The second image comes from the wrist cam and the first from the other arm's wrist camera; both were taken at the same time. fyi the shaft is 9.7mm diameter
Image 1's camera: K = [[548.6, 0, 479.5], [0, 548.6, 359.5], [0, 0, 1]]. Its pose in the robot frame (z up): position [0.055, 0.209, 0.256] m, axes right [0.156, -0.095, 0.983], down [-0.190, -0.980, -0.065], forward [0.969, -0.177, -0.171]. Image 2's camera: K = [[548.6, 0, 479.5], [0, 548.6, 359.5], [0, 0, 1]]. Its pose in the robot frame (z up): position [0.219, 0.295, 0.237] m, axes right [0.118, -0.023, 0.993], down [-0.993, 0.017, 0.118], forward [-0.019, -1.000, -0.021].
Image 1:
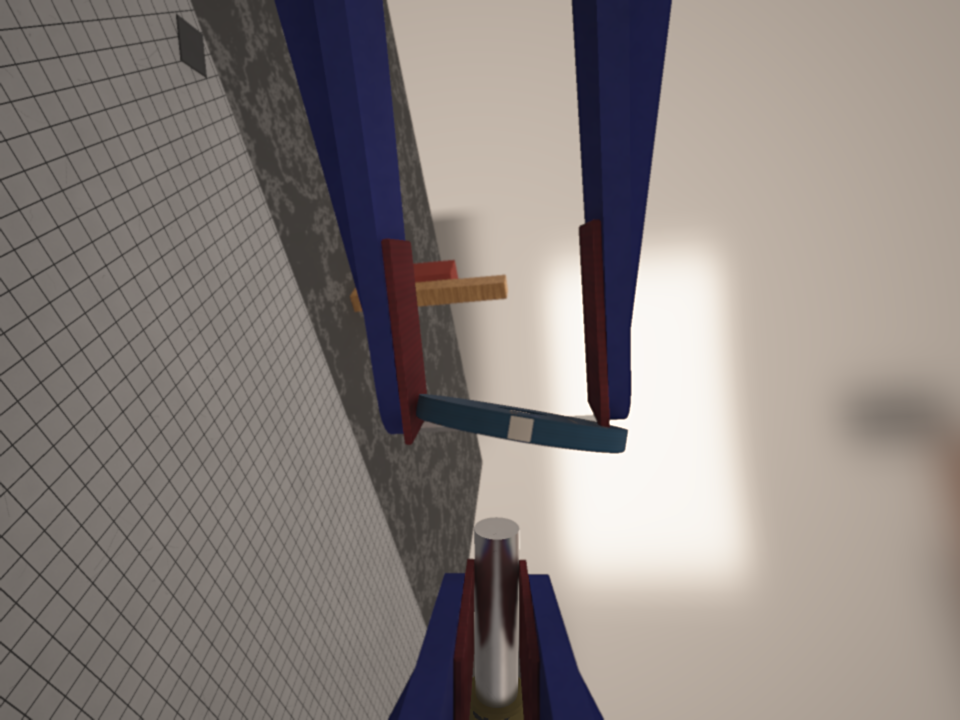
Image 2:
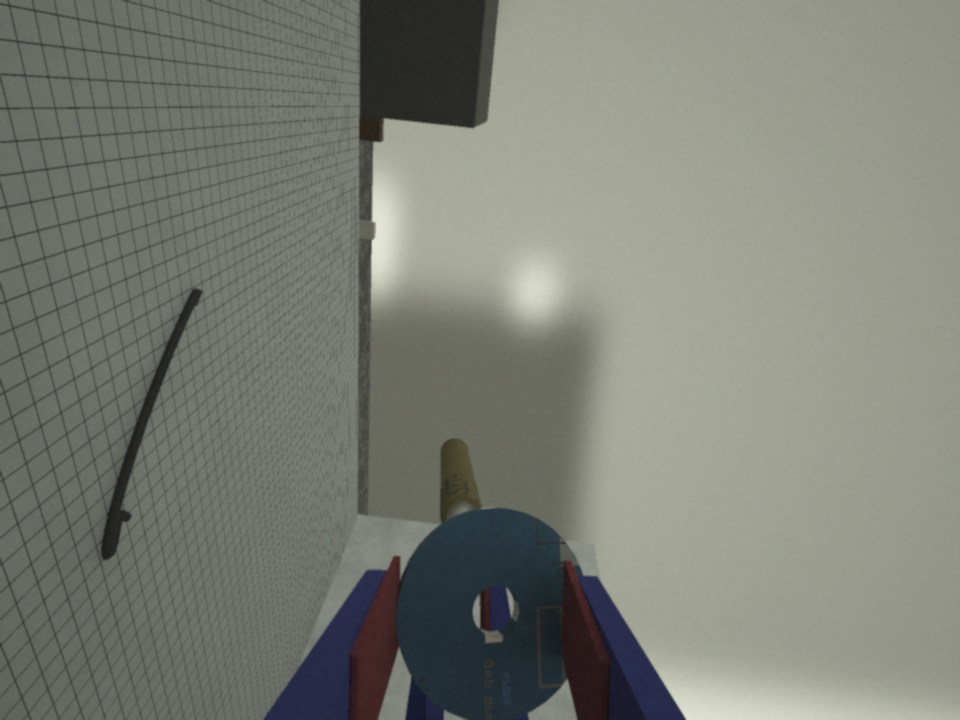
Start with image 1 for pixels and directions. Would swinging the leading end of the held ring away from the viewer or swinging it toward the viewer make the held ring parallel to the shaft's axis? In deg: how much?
away, 14.1°
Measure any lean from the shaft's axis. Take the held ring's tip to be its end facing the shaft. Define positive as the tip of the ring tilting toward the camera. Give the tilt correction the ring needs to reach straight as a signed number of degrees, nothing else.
-14.1
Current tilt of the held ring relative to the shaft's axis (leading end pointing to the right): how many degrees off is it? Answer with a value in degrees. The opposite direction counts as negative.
-9.0
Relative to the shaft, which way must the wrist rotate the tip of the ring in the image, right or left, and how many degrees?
Right, 9.0 degrees
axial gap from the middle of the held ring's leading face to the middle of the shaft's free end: 22 mm
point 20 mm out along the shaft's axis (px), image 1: (496, 438)
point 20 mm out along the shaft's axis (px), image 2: (470, 597)
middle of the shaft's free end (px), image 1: (496, 527)
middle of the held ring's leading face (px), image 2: (491, 606)
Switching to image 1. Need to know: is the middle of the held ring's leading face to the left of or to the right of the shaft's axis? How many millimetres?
right, 5 mm
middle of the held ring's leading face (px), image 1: (518, 432)
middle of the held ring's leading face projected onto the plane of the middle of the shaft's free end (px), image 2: (483, 566)
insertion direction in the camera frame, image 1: [0.00, 0.98, 0.19]
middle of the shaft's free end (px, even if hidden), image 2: (466, 562)
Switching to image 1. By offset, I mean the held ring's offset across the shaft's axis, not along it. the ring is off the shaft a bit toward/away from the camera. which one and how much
toward, 1 mm
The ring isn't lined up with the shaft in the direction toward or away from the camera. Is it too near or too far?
Too near
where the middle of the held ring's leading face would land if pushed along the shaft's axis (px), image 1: (517, 530)
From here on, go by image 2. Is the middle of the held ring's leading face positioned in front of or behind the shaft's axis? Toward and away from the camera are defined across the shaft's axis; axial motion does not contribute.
behind
